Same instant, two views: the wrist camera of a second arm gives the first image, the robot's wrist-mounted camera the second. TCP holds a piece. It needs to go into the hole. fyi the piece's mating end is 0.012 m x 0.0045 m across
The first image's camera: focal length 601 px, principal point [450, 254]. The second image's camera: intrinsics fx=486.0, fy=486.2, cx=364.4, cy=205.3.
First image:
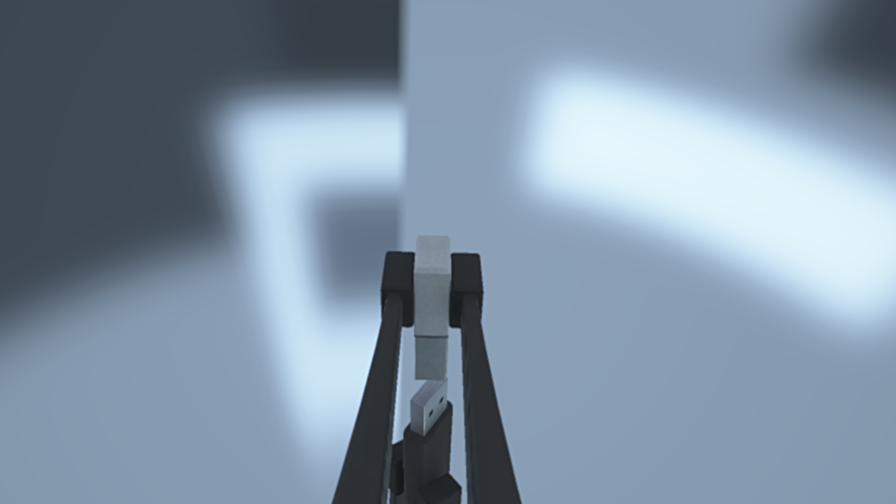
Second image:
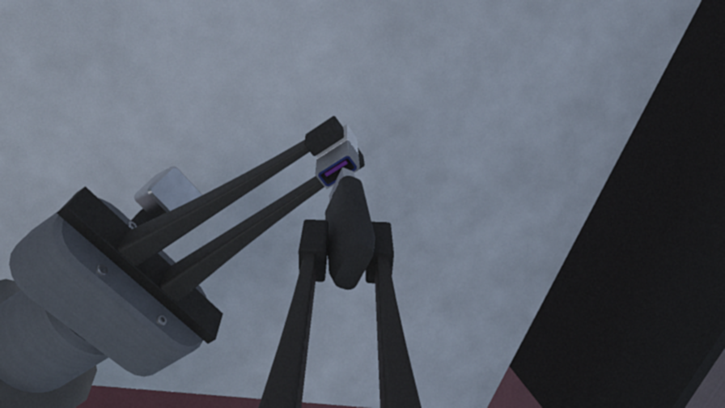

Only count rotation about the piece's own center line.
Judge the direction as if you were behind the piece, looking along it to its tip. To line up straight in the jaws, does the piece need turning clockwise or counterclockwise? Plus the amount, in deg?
23 deg counterclockwise

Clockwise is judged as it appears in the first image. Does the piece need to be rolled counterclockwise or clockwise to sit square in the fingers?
Clockwise
